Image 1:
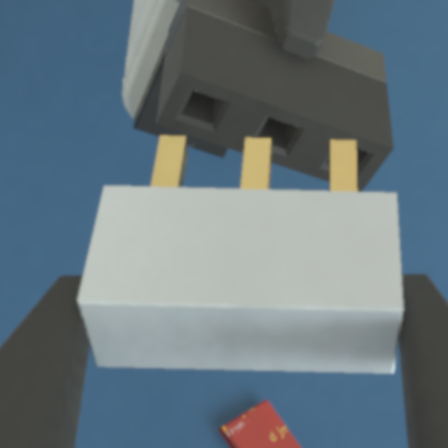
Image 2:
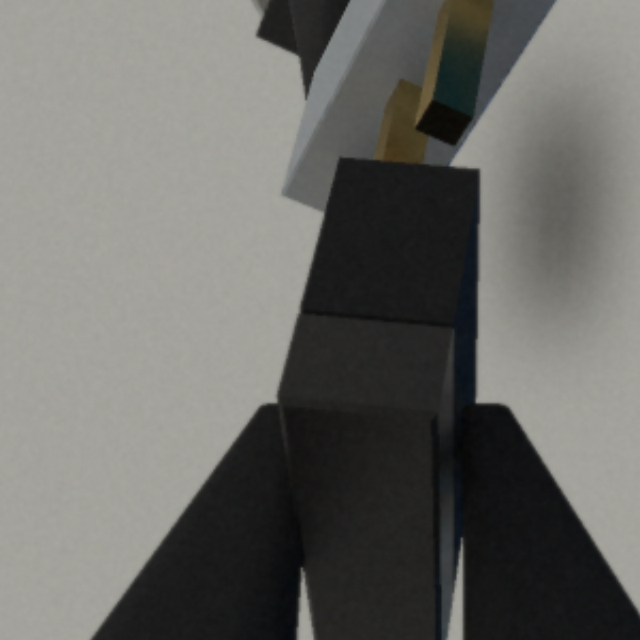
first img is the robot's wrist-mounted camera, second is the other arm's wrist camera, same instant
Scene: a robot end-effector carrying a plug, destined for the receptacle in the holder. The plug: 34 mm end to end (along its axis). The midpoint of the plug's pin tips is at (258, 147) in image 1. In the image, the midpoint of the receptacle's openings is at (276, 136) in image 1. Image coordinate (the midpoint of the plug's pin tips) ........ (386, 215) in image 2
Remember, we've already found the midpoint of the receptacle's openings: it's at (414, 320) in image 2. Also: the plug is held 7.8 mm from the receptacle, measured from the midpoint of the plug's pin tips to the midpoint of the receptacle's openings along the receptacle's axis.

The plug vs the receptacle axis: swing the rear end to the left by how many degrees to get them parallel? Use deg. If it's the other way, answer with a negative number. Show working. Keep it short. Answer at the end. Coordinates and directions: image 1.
Leading end at (258, 147)
30 mm back along its center line: (244, 314)
If it were straight, that would be at (254, 316)
The difference has a component of 9.2 px to the left
At about 8.24 px/mm, that's 9.2 / 8.24 = 1.1 mm
Its rear end leans asin(1.1 / 30) = 2° that way, so its leading end points to the right
Answer: -2
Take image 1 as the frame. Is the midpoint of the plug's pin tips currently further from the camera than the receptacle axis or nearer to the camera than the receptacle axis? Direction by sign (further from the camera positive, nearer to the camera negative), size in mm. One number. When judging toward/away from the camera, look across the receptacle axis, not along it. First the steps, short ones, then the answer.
Image 1: leading end at (258, 147), receptacle at (276, 136)
Image 2: leading end at (386, 215), receptacle at (414, 320)
Let g be the gap along the axis, d the offset away from image 1's camera, and s the offset to the right in image 1
s ≈ -2.7 mm
In image 1 it looks 1.6 mm out along the axis: 0.67 g + 0.74 d + 0.01 s = 1.6
In image 2 it looks 8.3 mm out along the axis: 0.74 g - 0.17 d - 0.65 s = 8.3
Solving: g = 7.7 mm, d = -4.8 mm
Answer: -4.8
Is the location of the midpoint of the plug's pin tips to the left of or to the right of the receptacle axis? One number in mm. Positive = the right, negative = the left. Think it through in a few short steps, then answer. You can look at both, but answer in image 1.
Leading end at (258, 147), receptacle at (276, 136)
Gap along the axis ≈ 7.8 mm
Pushed straight in, it lands at (259, 111)
Its miss has a component of 17.8 px to the left
Scale that way ≈ 6.69 px/mm
Offset = 17.8 / 6.69 = 2.7 mm
Answer: -2.7
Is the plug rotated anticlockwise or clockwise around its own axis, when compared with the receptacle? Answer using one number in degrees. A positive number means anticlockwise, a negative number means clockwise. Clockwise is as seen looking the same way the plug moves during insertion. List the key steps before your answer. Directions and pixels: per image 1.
Across its leading end, its midline runs from (161, 145) to (355, 150)
Matched to the receptacle, that would run from (166, 113) to (344, 179)
So it's rolled about 25° anticlockwise
Answer: 25
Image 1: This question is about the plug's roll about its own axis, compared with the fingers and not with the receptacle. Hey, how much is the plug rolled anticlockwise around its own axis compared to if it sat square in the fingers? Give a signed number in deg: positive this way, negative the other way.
0
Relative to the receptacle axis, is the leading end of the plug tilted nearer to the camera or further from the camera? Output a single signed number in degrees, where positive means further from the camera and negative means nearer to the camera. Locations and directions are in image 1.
1
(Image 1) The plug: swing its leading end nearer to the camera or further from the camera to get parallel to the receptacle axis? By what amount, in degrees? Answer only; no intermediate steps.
nearer, 1 degree
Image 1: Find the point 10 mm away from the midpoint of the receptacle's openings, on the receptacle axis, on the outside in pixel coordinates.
(276, 183)
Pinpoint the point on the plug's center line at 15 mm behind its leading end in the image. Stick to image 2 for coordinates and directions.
(411, 97)
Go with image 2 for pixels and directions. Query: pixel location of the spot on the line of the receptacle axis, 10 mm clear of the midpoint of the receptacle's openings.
(430, 237)
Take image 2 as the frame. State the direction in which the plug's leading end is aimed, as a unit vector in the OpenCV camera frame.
[-0.13, 0.81, -0.57]
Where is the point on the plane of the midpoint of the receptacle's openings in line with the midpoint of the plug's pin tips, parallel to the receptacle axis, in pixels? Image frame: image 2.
(371, 280)
